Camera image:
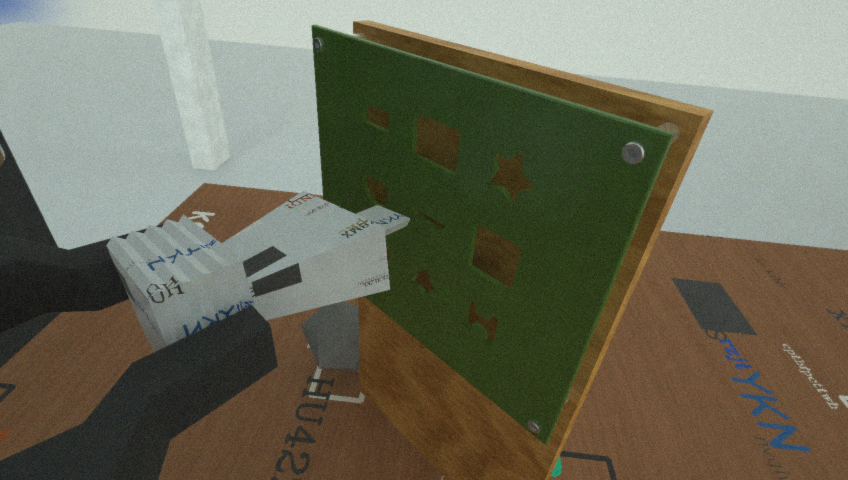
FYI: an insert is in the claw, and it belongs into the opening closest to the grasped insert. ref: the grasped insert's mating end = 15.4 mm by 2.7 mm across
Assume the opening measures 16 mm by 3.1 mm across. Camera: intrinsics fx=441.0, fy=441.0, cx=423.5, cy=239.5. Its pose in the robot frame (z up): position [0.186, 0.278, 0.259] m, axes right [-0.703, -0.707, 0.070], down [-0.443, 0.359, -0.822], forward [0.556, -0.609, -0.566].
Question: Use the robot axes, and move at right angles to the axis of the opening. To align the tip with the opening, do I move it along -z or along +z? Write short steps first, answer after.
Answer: Move toward the bottom of the picture ≈ 5.7 mm, along [-0.66, 0.00, -0.75]
Move to the far side ≈ 5.6 mm, along [0.75, 0.00, -0.66]
z: 5.7 × -0.75 + 5.6 × -0.66 = -8.0 mm
So: -z
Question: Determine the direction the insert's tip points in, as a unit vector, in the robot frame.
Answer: [0.00, -1.00, 0.00]
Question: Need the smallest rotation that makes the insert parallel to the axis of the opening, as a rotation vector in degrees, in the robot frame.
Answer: [0, 0, 0]
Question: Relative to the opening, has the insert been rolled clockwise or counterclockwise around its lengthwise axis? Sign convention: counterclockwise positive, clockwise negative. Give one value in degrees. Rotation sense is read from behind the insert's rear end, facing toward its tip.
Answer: 9
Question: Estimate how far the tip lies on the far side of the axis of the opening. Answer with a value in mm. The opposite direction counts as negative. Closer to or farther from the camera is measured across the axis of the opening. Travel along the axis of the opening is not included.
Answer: -5.6
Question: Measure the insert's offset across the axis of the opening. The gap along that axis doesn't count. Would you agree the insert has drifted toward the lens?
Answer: Yes
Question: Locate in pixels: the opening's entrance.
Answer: x=427, y=219
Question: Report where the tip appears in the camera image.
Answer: x=394, y=215
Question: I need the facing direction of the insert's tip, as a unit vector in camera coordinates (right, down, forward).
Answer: [0.71, -0.36, 0.61]
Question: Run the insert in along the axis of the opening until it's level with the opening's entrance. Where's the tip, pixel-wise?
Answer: x=430, y=199
